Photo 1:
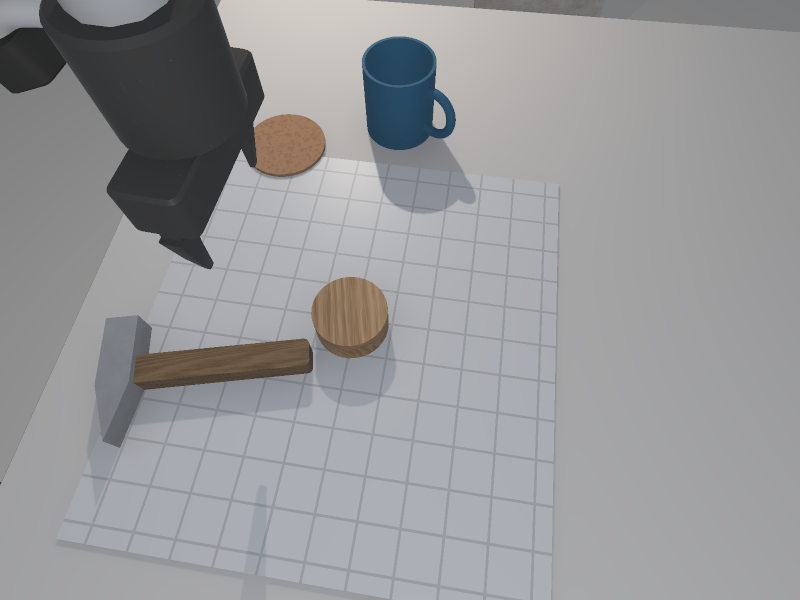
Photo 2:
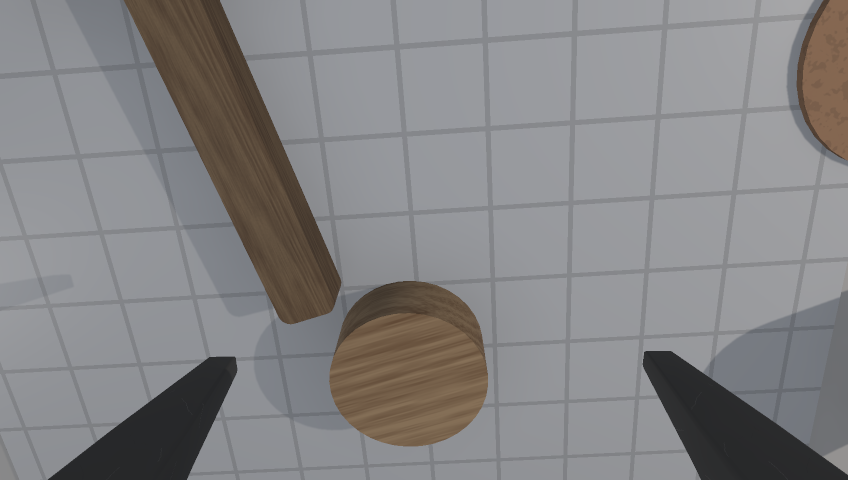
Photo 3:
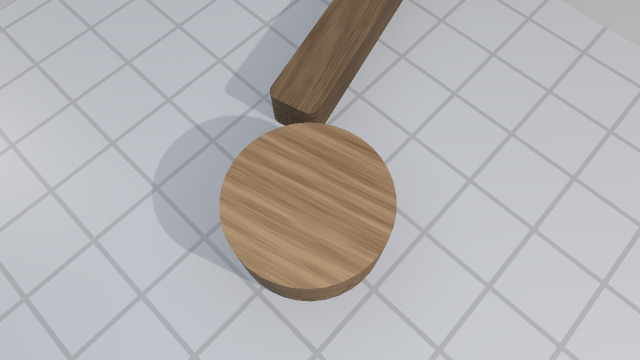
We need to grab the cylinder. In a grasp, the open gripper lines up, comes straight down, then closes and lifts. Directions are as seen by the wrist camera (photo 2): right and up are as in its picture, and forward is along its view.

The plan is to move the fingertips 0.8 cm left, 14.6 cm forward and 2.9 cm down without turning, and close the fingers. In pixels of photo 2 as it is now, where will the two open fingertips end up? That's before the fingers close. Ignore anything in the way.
(320, 360) and (508, 358)

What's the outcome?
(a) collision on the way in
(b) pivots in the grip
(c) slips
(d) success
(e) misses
d

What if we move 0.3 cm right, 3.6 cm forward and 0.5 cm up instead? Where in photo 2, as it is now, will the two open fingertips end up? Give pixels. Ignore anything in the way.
(288, 319) and (604, 314)

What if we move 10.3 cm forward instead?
(320, 308) and (544, 304)

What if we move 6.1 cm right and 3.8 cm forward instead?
(501, 335) and (816, 330)
